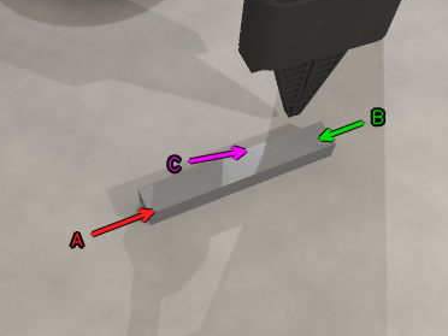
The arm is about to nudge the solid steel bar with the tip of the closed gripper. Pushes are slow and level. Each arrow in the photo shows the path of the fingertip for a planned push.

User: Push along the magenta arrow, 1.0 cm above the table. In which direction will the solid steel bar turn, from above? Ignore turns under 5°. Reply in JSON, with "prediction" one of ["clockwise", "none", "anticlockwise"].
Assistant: {"prediction": "none"}
